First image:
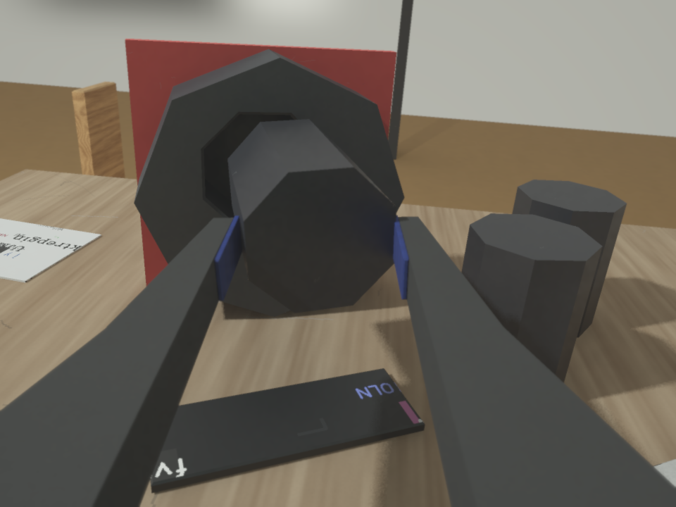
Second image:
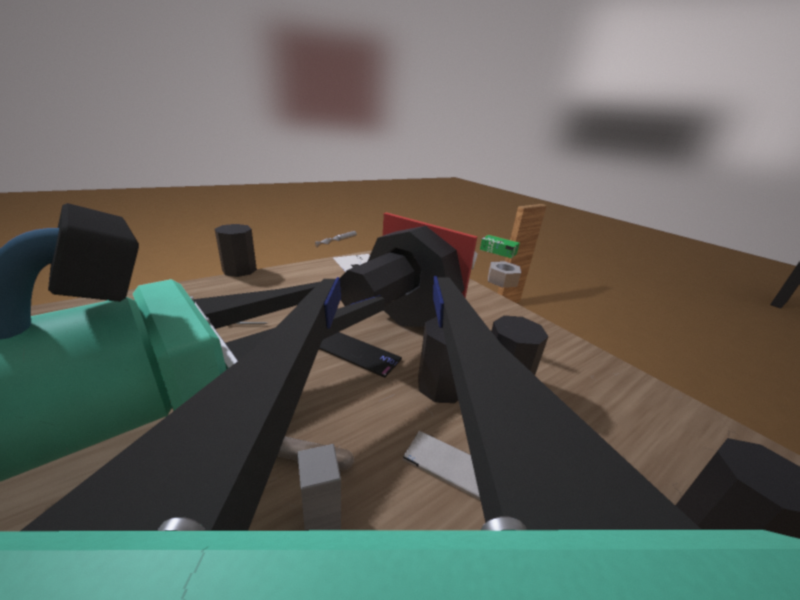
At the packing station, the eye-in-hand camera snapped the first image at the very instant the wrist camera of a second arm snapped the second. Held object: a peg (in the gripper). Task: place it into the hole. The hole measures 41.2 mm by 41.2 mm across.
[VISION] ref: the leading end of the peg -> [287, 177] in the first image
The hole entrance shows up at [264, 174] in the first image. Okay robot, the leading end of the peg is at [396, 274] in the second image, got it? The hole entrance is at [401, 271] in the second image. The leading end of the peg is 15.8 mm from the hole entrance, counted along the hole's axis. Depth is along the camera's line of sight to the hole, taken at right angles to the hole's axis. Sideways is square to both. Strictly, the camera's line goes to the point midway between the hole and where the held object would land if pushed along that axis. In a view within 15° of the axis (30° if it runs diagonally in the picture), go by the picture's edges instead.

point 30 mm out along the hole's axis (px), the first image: [276, 202]
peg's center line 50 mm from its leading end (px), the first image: [319, 237]
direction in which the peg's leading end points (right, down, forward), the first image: [-0.24, -0.42, 0.88]
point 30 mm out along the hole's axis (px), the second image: [381, 281]
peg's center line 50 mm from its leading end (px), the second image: [358, 293]
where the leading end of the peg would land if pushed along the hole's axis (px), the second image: [406, 269]
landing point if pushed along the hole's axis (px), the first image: [280, 164]

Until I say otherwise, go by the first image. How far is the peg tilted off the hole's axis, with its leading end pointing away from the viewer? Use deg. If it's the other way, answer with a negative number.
0

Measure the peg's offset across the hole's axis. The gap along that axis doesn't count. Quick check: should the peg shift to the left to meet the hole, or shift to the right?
It should shift to the left.

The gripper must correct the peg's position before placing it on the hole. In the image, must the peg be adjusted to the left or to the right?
To the left

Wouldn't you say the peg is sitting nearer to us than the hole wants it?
Yes
